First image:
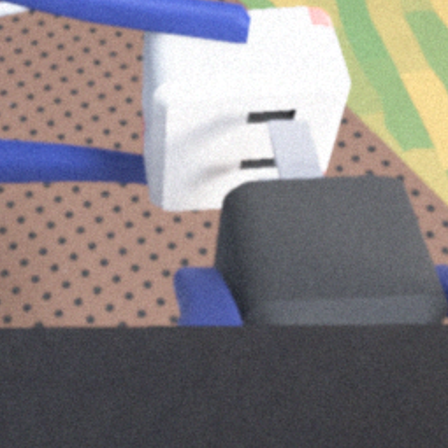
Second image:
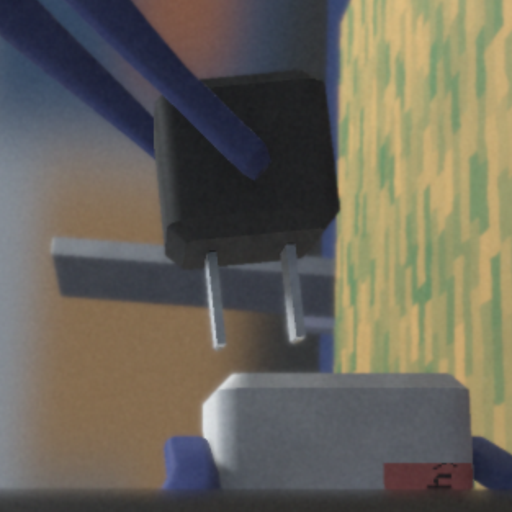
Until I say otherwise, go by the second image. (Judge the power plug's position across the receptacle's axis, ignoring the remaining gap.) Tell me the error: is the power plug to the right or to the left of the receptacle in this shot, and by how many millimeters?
To the left, 6 millimeters
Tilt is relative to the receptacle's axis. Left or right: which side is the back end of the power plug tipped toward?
Left
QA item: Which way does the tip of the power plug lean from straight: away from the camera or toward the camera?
The tip leans 2° away from the camera.
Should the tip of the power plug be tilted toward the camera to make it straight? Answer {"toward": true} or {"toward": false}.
{"toward": true}
